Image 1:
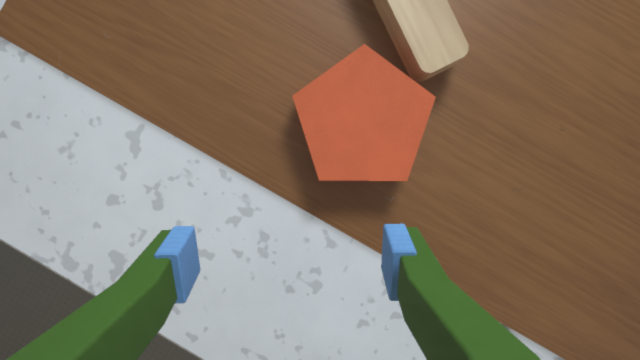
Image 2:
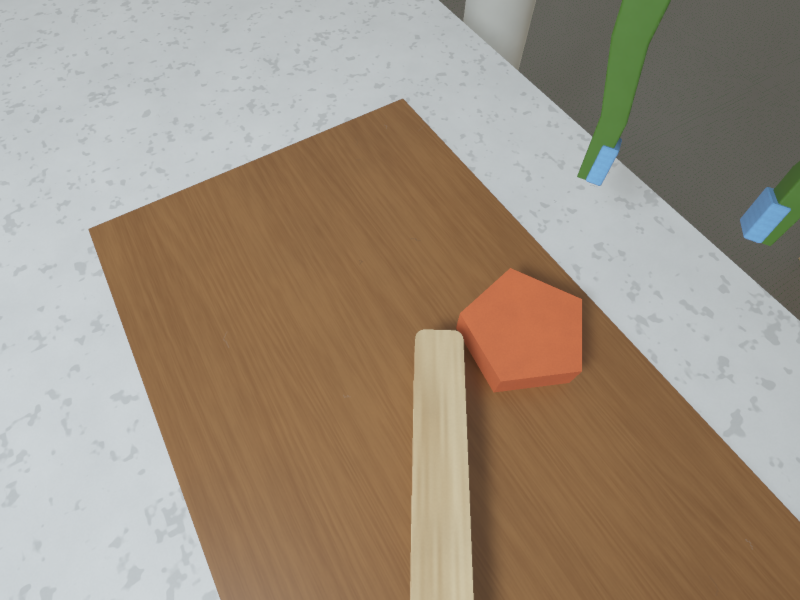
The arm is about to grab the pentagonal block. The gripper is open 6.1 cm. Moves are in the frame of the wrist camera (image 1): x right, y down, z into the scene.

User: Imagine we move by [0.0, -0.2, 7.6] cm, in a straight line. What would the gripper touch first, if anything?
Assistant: Nothing
